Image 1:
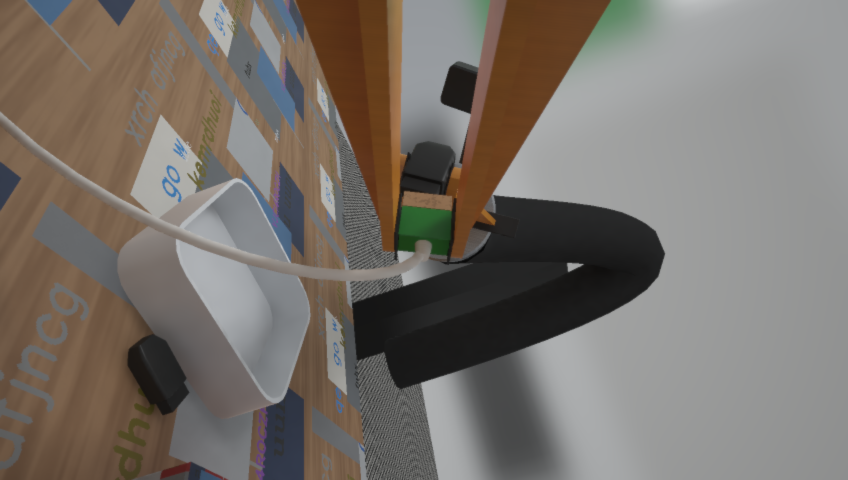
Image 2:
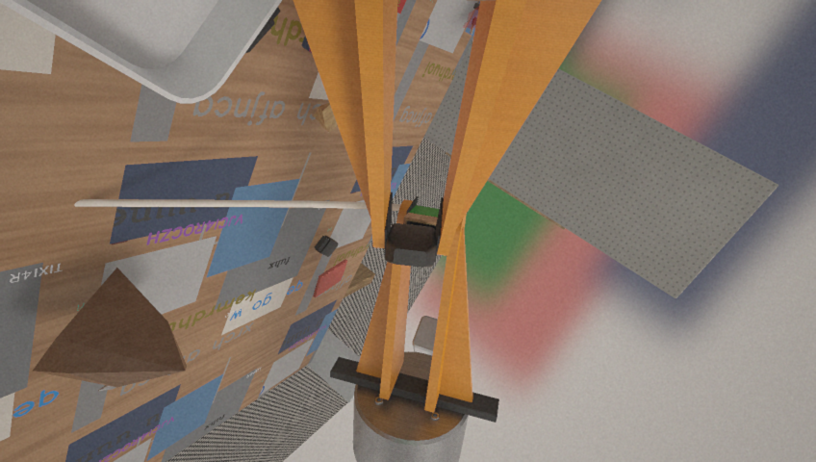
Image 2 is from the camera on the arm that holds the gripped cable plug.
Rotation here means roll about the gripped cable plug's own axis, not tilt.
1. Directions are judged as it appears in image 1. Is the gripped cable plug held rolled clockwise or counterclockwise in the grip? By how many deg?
0°
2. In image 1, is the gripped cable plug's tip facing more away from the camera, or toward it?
Toward
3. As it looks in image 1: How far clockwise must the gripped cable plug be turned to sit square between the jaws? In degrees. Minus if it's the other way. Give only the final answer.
0
